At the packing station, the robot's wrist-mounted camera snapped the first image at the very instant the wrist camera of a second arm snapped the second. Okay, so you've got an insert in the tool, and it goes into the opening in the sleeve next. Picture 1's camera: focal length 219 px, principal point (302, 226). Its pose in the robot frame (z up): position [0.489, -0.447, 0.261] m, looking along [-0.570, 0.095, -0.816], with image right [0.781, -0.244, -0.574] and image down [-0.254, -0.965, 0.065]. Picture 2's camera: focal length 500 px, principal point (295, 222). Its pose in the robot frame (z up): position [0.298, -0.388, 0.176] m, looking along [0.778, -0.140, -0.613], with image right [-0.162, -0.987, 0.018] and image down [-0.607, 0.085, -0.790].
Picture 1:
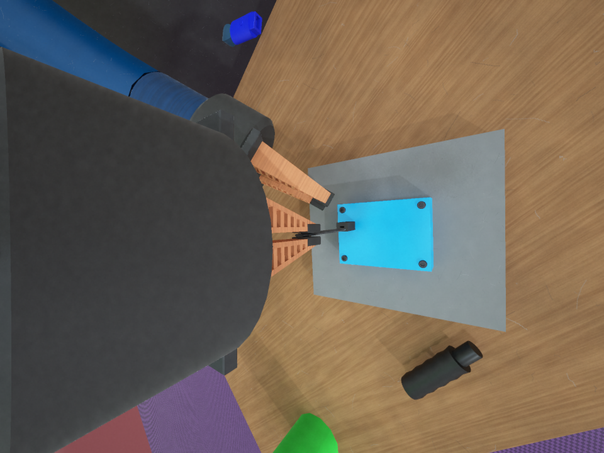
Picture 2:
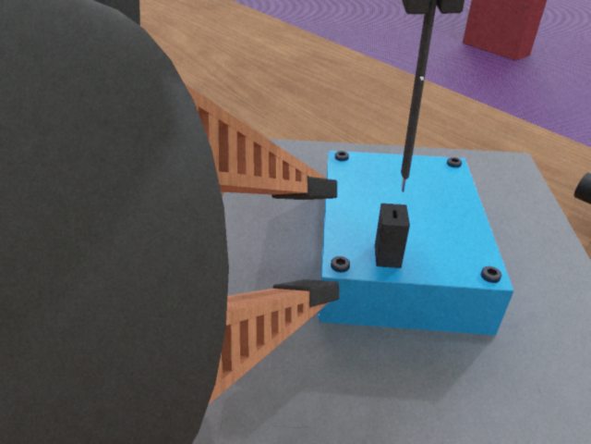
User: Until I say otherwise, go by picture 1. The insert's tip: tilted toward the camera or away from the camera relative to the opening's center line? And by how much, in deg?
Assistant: 1° away

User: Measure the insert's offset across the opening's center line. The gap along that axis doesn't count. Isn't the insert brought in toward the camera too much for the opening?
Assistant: Yes

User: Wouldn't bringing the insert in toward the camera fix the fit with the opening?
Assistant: No

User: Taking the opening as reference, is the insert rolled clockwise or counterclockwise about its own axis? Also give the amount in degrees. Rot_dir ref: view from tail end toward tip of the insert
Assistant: Unclear from this view: probably between 23° clockwise and 7° counterclockwise. I'd look again from closer, or from another side.

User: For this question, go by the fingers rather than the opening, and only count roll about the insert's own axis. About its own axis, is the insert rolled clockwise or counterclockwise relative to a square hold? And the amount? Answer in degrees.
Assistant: Hard to tell from this view: probably between 7° clockwise and 23° counterclockwise. A closer look or another angle would help.
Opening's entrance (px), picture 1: (342, 226)
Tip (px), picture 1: (343, 229)
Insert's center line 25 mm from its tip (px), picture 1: (329, 231)
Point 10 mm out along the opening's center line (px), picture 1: (336, 227)
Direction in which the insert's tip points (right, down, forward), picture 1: [0.57, -0.05, 0.82]
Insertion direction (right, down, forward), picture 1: [0.57, -0.07, 0.82]
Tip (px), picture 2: (402, 188)
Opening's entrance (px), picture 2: (395, 214)
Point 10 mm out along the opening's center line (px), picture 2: (400, 185)
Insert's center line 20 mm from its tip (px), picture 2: (412, 126)
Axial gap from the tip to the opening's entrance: 6.3 mm
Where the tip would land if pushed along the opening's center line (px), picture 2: (399, 206)
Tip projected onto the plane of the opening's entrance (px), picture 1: (346, 228)
